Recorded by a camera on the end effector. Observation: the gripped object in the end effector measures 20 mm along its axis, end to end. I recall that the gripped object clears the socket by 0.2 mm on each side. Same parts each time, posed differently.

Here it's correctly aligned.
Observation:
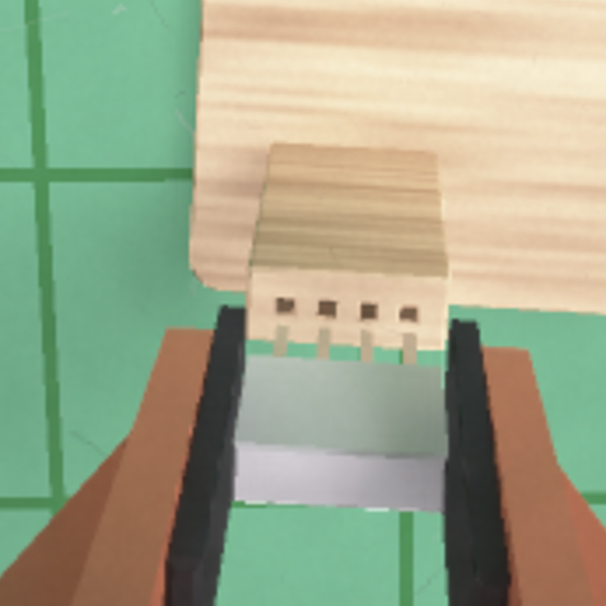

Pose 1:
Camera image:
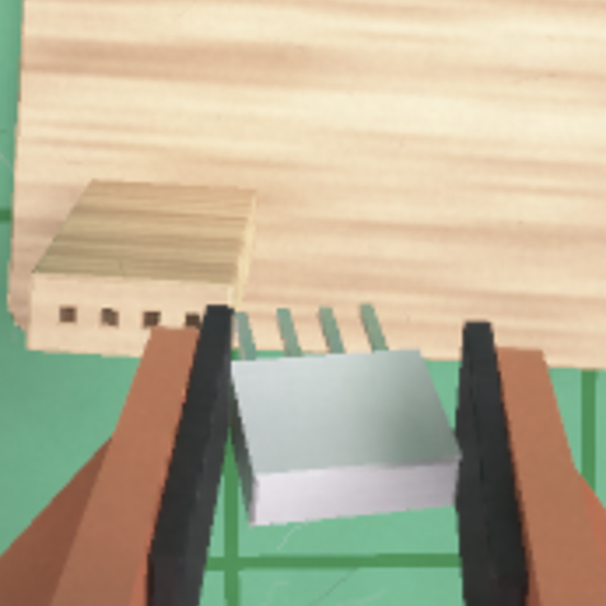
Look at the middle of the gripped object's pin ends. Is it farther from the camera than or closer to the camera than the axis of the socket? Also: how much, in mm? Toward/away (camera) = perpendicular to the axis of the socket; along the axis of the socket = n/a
closer, 5.8 mm

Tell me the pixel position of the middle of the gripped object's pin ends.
[303, 312]

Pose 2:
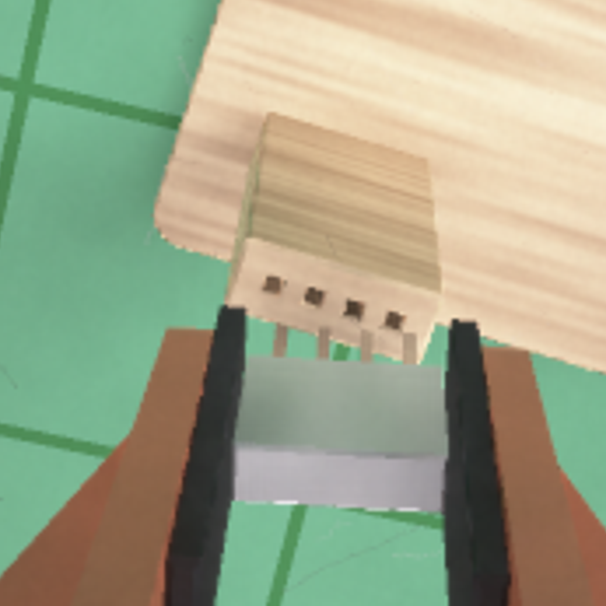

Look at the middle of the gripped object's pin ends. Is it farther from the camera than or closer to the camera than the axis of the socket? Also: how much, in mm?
farther, 2.3 mm

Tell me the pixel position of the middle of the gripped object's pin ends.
[345, 334]

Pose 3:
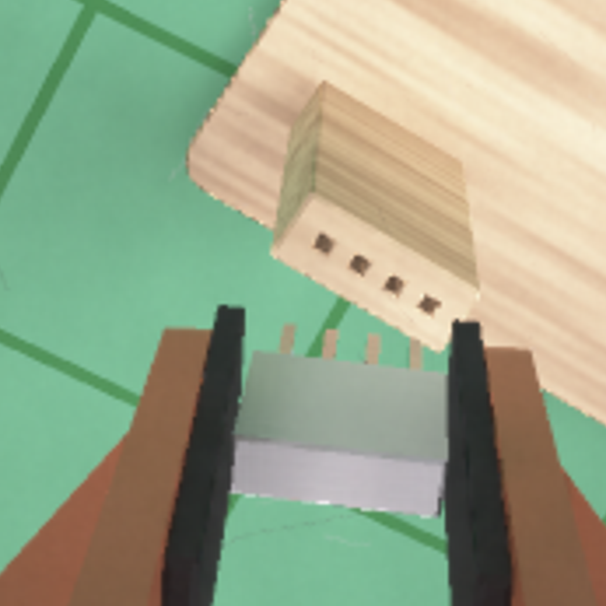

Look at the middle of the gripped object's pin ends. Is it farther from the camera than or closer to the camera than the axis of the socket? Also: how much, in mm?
farther, 3.4 mm

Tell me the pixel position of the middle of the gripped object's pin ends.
[352, 337]

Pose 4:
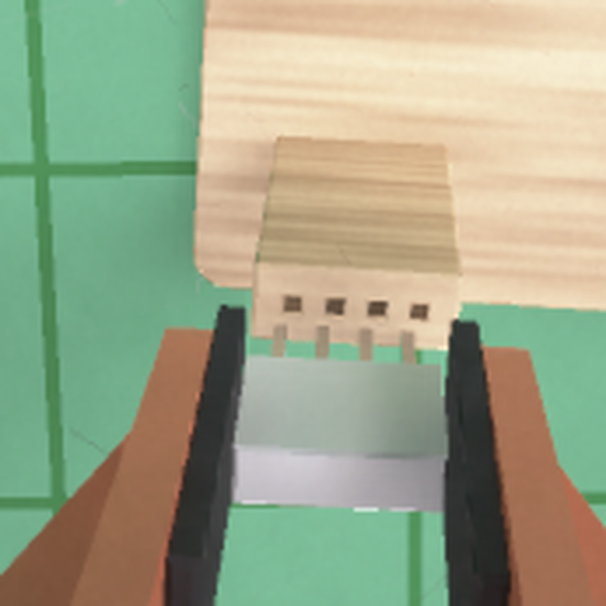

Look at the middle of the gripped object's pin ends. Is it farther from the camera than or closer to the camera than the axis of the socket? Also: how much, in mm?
farther, 1.7 mm

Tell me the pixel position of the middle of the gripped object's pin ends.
[344, 332]

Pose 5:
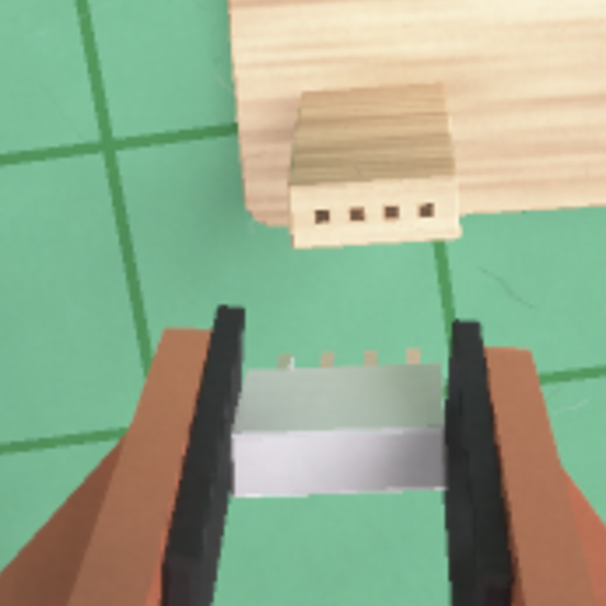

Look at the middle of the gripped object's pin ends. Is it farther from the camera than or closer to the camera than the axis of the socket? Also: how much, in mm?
closer, 0.5 mm

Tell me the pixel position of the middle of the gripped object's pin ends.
[349, 357]

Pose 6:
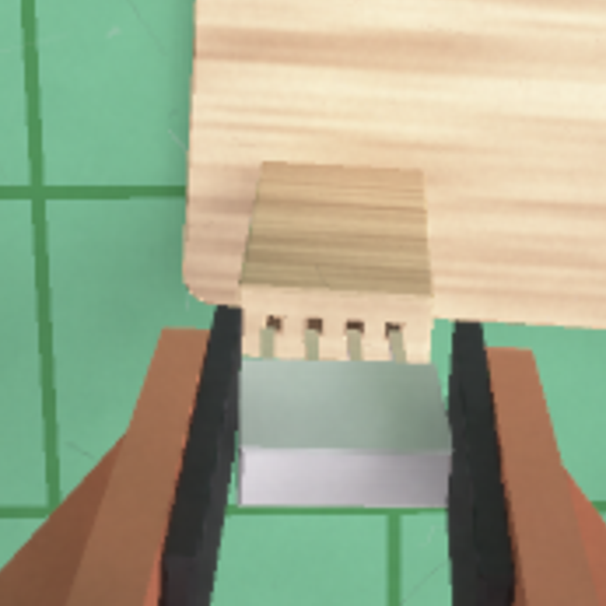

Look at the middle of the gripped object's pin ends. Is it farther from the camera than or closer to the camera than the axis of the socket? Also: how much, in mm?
closer, 3.5 mm

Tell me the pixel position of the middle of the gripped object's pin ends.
[331, 334]
